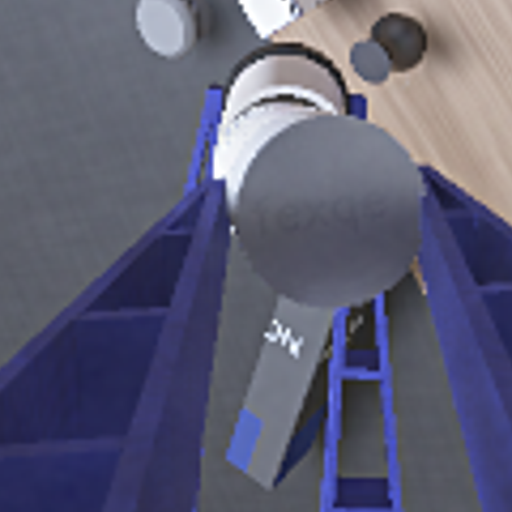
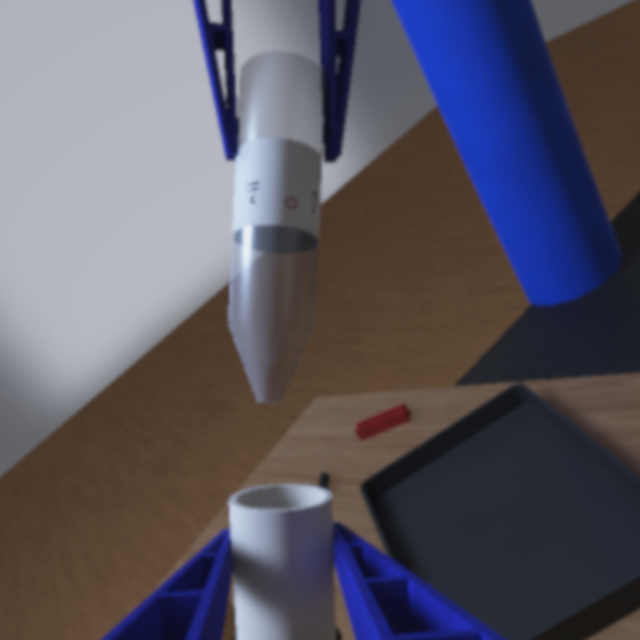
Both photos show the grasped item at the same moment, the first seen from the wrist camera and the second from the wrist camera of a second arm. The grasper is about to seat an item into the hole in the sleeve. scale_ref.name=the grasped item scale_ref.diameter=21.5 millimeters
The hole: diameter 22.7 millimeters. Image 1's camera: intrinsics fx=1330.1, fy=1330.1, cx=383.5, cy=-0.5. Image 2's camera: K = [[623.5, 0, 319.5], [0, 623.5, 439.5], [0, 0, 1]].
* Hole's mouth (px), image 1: [283, 152]
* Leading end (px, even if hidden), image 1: [271, 162]
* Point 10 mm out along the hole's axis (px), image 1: [283, 165]
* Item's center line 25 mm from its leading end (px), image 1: [285, 173]
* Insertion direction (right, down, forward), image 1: [-0.06, -0.12, 0.99]
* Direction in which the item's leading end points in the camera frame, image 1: [-0.17, 0.05, 0.98]
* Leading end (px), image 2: [268, 403]
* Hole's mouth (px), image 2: [280, 496]
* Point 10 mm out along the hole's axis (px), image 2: [279, 457]
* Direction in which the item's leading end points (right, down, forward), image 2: [-0.05, 1.00, -0.01]
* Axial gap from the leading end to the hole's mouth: 23 mm
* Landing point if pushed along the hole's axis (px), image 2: [272, 493]
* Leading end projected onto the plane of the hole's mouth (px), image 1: [274, 133]

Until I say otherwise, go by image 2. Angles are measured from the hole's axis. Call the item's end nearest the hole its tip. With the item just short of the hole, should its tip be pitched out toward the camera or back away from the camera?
Back away from the camera

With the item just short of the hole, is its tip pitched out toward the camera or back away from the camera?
Out toward the camera

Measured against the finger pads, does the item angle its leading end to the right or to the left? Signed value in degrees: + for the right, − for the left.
-6

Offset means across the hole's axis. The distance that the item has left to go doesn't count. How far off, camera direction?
4 mm too far from the camera.

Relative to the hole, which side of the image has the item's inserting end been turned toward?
Left
